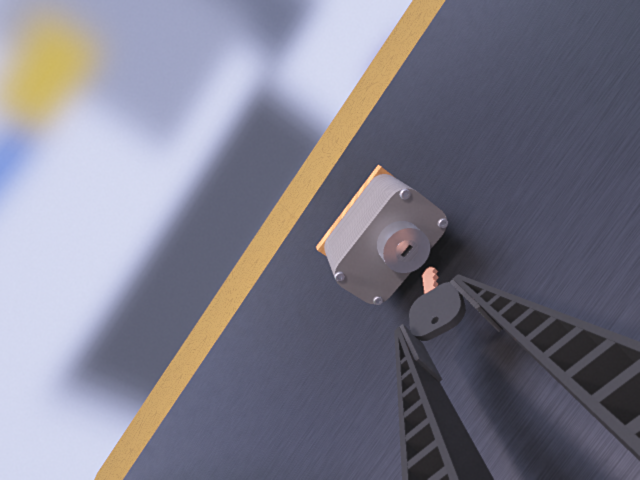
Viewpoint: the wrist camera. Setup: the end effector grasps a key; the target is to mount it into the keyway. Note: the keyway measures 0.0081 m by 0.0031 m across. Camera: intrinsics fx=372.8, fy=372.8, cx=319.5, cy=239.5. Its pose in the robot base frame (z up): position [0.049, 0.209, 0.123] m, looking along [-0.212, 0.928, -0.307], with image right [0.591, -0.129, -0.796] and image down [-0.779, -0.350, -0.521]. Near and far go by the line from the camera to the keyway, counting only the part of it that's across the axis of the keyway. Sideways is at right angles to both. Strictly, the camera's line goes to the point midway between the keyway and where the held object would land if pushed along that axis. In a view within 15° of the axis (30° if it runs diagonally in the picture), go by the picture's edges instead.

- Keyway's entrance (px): (406, 251)
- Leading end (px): (429, 270)
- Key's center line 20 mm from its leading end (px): (433, 293)
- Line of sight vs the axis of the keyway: 30°
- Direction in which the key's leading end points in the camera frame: [0.16, -0.50, 0.85]
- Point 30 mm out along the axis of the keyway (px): (427, 273)
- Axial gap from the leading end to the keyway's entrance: 17.3 mm
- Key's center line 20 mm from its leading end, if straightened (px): (445, 287)
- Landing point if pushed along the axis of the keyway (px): (417, 257)
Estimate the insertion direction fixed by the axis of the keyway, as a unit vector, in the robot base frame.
[0.00, 1.00, 0.00]
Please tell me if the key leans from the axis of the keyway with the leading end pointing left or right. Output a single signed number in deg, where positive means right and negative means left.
19
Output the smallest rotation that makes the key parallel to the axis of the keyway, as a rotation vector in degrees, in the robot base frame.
[8, 0, 18]
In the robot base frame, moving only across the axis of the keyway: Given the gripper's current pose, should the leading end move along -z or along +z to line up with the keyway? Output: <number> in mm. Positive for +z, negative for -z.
8.3
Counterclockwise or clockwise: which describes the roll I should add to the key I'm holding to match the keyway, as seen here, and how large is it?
Counterclockwise, 9°.
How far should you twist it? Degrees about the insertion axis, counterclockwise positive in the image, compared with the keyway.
+9
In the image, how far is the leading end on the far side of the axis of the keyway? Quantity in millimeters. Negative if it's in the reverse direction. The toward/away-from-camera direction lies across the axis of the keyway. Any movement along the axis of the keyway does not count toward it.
8.1
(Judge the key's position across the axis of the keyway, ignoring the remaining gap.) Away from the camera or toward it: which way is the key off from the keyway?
away
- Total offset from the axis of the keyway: 8.3 mm
